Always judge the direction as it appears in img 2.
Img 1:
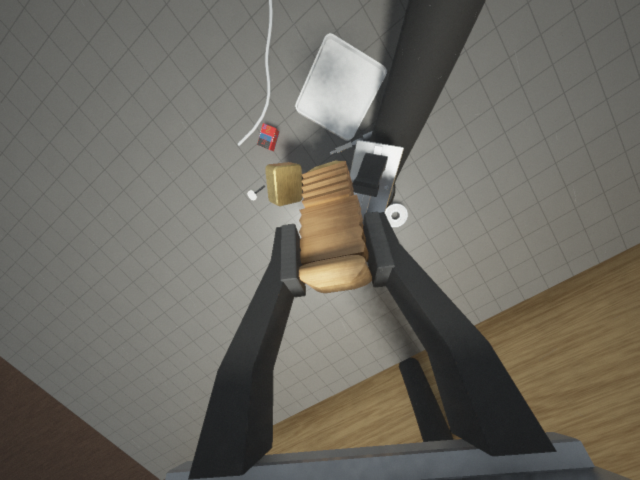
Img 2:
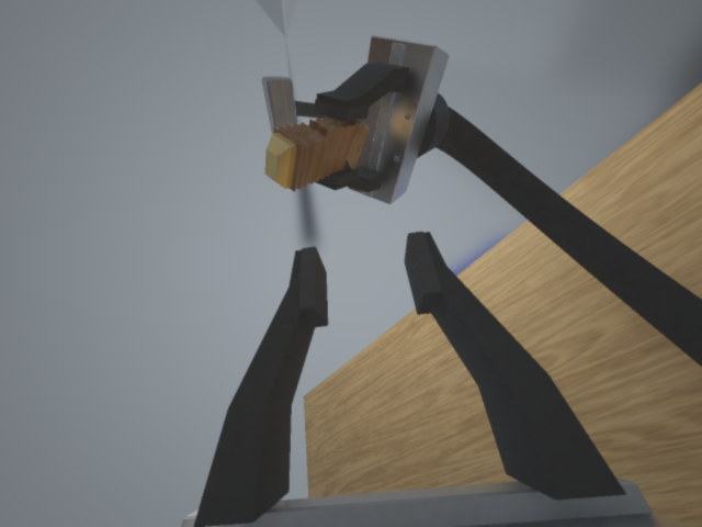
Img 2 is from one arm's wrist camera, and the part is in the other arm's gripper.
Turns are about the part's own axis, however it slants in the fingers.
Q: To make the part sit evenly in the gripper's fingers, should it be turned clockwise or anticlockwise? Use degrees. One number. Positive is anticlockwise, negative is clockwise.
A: 13.1
